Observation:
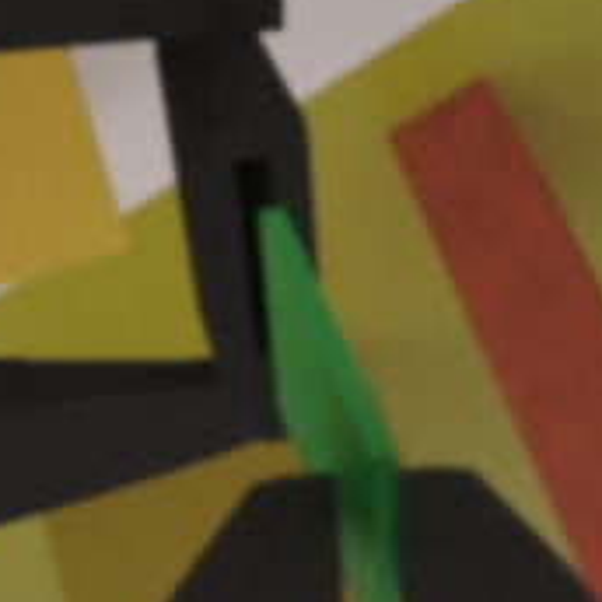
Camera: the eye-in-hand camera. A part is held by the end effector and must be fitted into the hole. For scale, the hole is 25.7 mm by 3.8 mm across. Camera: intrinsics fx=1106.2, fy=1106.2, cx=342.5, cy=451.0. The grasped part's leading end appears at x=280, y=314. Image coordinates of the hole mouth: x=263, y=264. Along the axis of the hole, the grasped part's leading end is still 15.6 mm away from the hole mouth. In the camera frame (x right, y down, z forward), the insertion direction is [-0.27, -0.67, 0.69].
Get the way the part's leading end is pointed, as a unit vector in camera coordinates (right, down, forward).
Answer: [-0.29, -0.68, 0.67]
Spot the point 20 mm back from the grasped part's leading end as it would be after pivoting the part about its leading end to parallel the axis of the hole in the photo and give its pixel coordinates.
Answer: x=335, y=451
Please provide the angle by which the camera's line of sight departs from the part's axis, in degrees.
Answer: 40
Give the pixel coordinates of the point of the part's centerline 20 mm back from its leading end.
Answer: x=340, y=455
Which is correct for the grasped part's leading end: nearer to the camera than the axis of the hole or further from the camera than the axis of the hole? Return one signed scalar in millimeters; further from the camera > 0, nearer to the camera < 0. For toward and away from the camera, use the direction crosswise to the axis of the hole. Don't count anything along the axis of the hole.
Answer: -4.9
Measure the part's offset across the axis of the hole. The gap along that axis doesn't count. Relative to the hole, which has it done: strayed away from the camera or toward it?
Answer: toward
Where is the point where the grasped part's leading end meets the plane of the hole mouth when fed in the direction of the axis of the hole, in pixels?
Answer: x=246, y=229
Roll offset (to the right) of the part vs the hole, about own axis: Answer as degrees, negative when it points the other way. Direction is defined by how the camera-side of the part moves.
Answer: 0
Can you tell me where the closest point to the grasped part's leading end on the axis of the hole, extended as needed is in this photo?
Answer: x=297, y=349
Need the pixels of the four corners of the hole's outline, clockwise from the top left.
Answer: x=232, y=162, x=269, y=155, x=289, y=351, x=257, y=357
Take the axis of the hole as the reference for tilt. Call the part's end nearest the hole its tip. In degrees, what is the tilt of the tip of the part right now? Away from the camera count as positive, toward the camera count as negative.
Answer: -2°
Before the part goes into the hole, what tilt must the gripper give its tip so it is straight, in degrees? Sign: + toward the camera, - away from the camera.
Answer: -2°
